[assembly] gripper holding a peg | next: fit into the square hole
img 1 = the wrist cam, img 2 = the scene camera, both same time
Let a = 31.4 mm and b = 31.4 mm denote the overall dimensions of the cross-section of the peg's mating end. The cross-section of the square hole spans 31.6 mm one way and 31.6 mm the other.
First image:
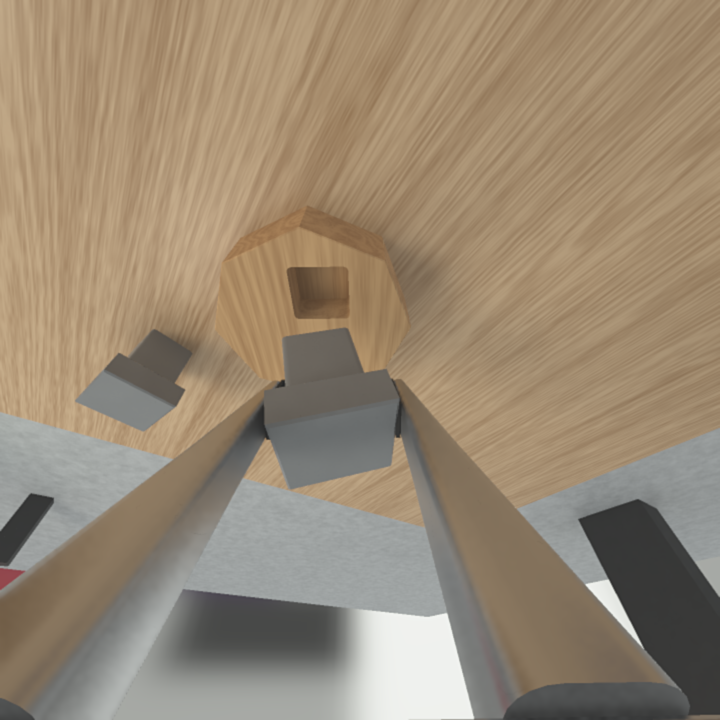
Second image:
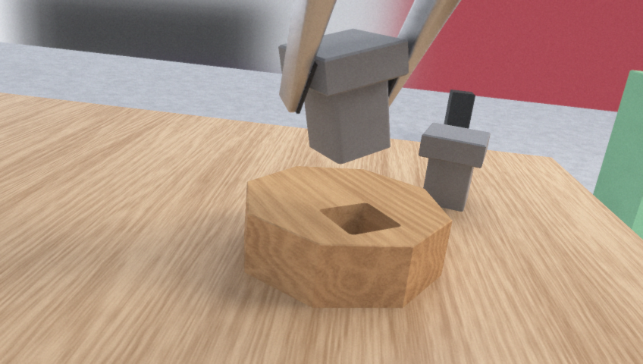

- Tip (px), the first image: x=318, y=357
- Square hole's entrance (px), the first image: x=319, y=294
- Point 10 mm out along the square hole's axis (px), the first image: x=318, y=304
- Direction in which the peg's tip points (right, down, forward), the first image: [-0.24, -0.65, 0.72]
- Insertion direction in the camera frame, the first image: [-0.01, -0.67, 0.74]
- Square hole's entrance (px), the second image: x=359, y=217
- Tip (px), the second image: x=349, y=146
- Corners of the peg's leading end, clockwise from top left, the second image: x=307, y=145, x=357, y=129, x=392, y=146, x=339, y=165
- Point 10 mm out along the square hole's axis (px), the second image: x=362, y=199
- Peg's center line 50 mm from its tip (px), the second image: x=341, y=48
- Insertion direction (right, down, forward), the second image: [-0.10, 0.93, 0.35]
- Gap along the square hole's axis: 33.6 mm
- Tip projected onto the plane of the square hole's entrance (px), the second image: x=341, y=206
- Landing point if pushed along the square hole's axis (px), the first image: x=324, y=318
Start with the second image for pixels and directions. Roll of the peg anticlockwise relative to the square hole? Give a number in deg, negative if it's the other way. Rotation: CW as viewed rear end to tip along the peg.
0
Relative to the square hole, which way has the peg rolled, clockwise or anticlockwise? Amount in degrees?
0 degrees
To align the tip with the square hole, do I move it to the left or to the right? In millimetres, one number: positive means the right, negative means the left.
9.9
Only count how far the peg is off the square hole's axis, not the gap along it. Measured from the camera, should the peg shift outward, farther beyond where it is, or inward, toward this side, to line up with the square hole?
Inward
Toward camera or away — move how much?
11.9 mm toward the camera.
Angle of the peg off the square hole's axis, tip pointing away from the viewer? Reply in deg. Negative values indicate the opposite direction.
8
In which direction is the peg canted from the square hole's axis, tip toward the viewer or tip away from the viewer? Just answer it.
Away
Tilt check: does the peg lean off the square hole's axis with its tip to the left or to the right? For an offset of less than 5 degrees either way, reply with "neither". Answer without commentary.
Right
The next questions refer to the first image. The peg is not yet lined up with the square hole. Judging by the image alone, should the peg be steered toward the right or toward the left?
Toward the left
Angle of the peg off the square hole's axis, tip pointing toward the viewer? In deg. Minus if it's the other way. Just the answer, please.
-3
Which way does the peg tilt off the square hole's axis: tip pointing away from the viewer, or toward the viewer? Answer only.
Away
